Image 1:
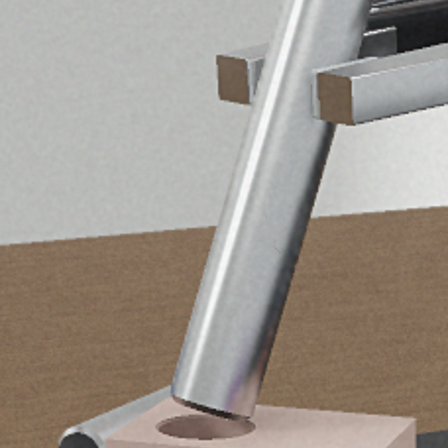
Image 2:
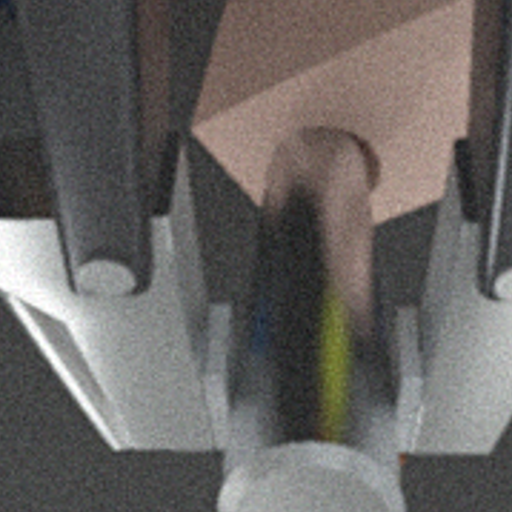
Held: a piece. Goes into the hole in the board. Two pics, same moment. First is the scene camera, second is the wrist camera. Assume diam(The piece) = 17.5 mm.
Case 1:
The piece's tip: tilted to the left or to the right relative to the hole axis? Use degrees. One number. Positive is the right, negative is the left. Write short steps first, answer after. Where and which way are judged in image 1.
Tip at [209, 411]
50 mm back along its center line: [278, 170]
If it were straight, that would be at [209, 163]
The difference has a component of 70.1 px to the right
At about 5.07 px/mm, that's 70.1 / 5.07 = 13.8 mm
Its tail end leans asin(13.8 / 50) = 16° that way, so its tip points to the left
=> -16
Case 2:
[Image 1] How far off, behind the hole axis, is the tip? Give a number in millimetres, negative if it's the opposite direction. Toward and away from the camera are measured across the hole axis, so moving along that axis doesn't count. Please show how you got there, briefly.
Image 1: tip at [209, 411], hole at [205, 426]
Image 2: tip at [316, 170], hole at [328, 171]
Let g be the gap along the axis, d the offset away from image 1's camera, and s the offset to the right in image 1
s ≈ 0.7 mm
In image 1 it looks 3.1 mm out along the axis: 0.97 g + 0.25 d = 3.1
In image 2 it looks -2.0 mm across the axis (right is positive): -0.81 d + 0.58 s = -2.0
Solving: g = 2.4 mm, d = 3.0 mm
=> 3.0
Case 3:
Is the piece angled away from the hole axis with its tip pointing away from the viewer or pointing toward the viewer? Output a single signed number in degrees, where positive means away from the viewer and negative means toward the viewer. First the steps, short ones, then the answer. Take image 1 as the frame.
If it were straight, the piece would be seen about 76° from end-on
It's seen about 86° from end-on
Its tail end leans 86 - 76 = 10° away from the viewer, so its tip points toward the viewer
=> -10
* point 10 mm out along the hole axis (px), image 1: [205, 378]
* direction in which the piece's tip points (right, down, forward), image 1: [-0.27, 0.96, 0.10]
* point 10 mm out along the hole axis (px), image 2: [325, 208]
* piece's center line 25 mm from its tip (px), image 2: [315, 229]
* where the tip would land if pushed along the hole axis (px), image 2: [317, 161]
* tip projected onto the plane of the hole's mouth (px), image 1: [209, 423]
